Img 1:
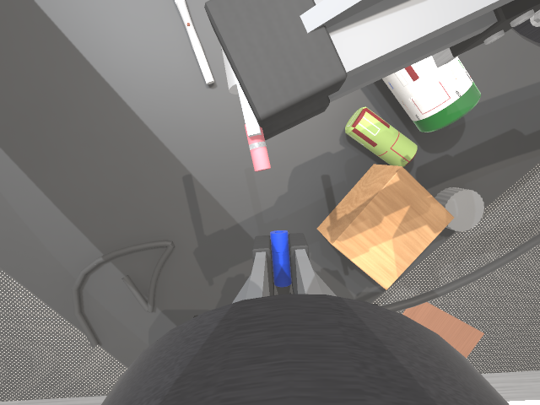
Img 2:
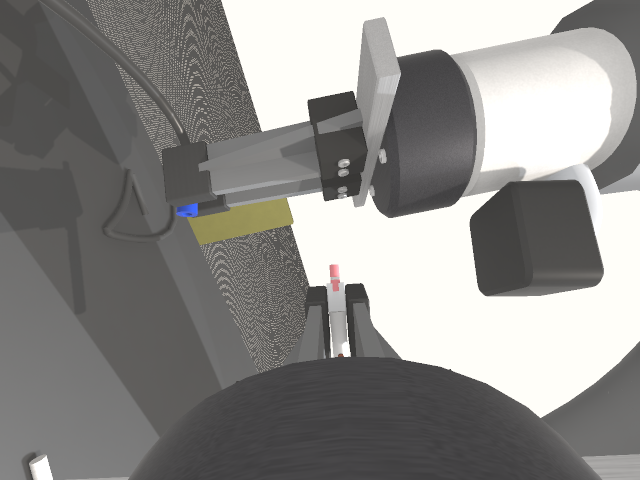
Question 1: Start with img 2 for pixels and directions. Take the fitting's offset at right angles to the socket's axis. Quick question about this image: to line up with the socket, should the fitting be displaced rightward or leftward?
It should be displaced leftward.

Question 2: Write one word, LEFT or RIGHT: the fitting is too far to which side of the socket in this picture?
RIGHT

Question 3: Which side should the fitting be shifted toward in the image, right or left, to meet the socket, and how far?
Left, 57 mm

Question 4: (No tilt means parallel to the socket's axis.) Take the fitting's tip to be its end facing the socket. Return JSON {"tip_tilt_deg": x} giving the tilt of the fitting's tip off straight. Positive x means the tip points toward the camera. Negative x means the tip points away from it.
{"tip_tilt_deg": 7.8}

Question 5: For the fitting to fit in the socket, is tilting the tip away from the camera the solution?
Yes

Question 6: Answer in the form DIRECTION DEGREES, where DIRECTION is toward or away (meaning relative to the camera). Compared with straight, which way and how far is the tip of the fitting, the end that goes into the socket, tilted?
toward 7.8

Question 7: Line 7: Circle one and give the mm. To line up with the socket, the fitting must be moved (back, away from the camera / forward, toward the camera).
Back, away from the camera, 11 mm

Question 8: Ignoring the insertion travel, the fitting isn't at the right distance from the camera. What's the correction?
Move it farther from the camera.

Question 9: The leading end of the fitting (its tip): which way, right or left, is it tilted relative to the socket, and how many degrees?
Left, 2.0°
